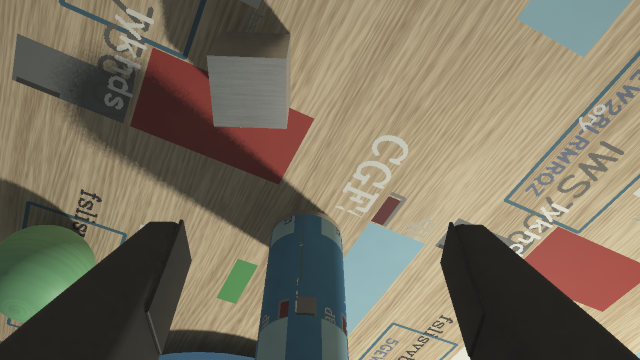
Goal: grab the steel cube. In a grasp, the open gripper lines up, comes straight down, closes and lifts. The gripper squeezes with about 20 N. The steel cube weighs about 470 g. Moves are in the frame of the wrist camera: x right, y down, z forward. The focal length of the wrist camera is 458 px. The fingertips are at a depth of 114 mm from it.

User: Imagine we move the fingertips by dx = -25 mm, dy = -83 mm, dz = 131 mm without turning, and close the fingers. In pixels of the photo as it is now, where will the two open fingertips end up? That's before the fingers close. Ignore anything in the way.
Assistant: (210, 52) and (330, 54)

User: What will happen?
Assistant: It's held firmly, and lifts cleanly.
